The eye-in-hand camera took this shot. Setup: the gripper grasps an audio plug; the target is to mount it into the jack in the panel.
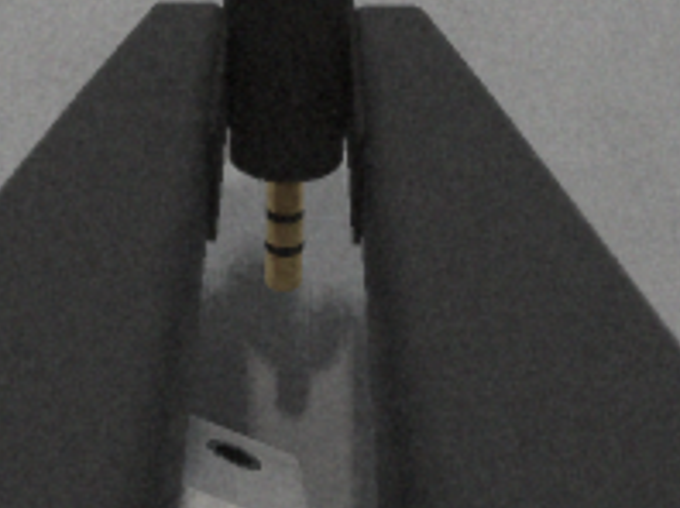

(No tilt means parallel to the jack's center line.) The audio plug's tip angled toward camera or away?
away

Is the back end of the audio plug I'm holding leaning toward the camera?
Yes.

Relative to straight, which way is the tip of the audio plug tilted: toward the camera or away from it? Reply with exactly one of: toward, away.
away

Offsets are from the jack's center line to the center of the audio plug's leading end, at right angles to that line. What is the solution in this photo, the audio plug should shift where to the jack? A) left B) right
B

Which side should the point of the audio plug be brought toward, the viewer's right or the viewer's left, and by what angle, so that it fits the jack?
The viewer's left, 18°

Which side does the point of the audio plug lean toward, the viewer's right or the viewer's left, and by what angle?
The viewer's right, 18°
